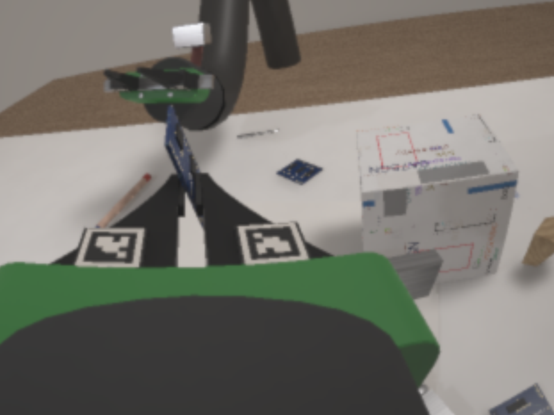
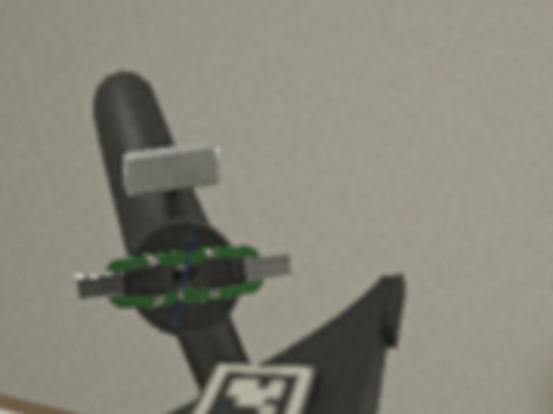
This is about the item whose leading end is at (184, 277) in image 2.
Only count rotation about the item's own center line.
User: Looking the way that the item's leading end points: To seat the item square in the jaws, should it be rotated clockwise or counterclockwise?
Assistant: clockwise
